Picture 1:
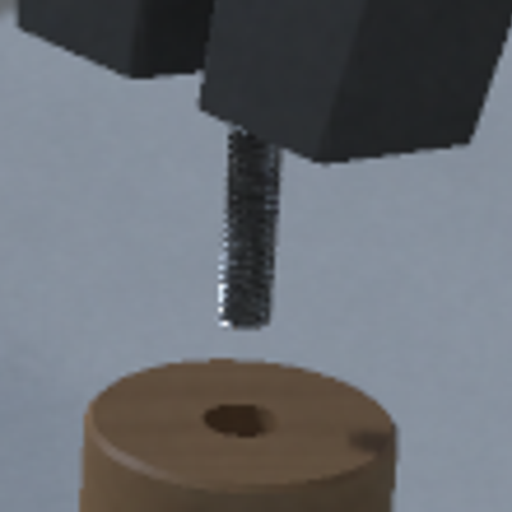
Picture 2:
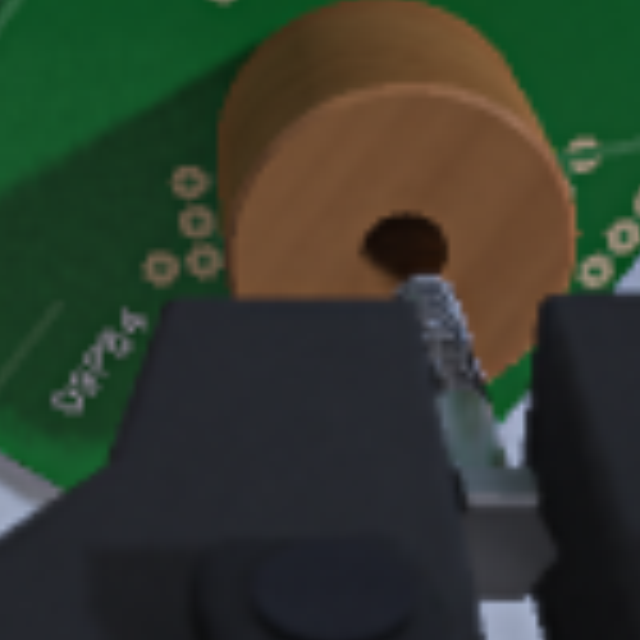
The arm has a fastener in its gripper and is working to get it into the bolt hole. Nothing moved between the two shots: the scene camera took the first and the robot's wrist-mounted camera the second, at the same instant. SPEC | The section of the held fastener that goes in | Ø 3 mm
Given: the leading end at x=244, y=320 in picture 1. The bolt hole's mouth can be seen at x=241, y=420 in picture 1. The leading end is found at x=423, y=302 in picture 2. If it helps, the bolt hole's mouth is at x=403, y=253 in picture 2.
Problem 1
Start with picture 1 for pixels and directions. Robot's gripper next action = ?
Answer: It's lined up and straight, so push it straight in.

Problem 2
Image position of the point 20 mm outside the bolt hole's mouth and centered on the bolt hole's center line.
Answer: x=265, y=75

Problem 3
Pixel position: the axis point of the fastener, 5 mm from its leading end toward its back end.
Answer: x=249, y=235

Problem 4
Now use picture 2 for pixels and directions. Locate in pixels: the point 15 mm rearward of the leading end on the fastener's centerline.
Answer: x=470, y=465

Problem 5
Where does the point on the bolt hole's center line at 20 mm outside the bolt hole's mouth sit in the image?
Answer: x=461, y=457

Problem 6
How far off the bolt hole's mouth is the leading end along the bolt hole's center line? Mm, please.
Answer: 6 mm

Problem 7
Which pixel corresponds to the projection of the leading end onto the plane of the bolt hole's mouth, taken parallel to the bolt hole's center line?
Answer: x=408, y=251

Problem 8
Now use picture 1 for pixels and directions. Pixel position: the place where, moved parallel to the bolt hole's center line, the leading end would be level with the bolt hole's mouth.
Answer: x=237, y=419

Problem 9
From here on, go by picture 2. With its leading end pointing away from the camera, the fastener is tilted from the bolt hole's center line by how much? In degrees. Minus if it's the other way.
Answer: 0
